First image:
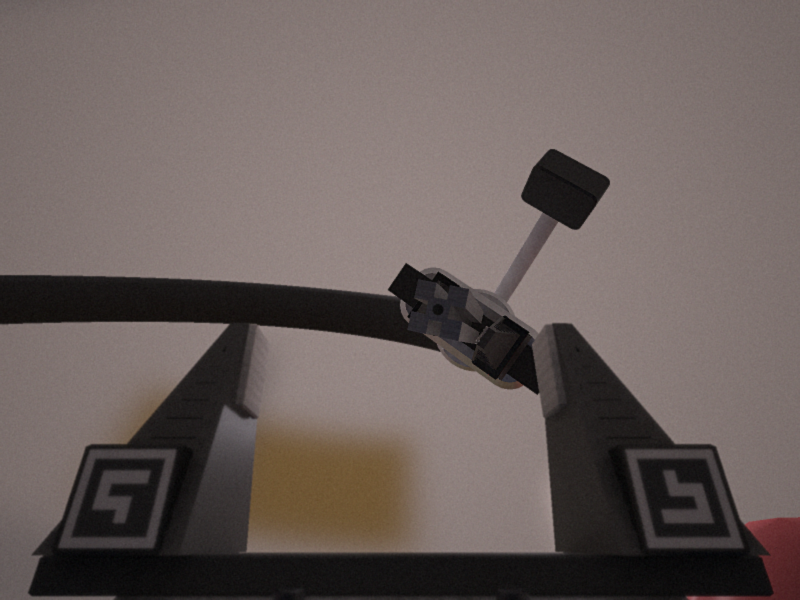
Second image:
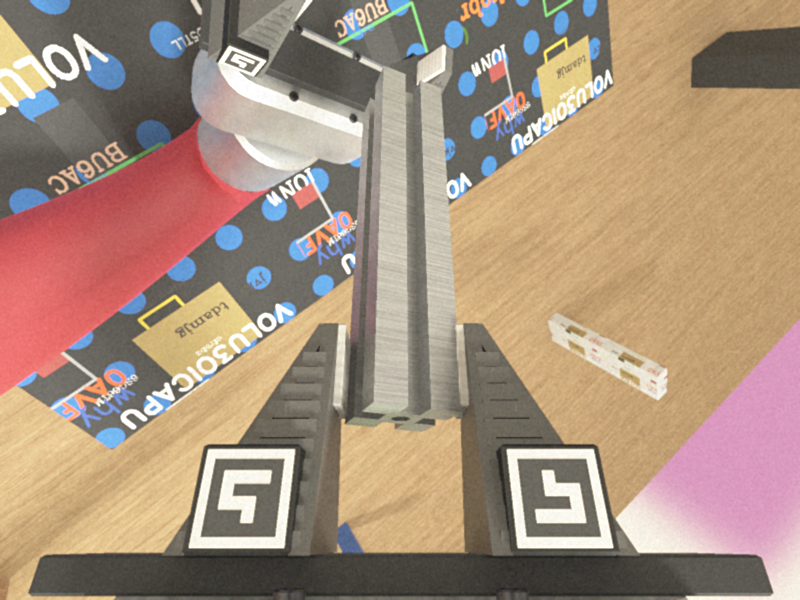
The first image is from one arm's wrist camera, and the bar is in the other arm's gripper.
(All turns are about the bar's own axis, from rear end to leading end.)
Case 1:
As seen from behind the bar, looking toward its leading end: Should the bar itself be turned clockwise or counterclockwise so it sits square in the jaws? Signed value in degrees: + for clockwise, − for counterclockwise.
-23
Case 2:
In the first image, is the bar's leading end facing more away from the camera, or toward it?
Toward
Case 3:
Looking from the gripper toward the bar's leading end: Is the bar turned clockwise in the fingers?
Yes
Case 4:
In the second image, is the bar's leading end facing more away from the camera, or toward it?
Away
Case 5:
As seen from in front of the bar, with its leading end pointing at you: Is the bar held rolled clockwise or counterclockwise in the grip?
Counterclockwise
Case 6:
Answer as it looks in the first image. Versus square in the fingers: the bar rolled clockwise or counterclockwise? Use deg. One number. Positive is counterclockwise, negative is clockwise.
23
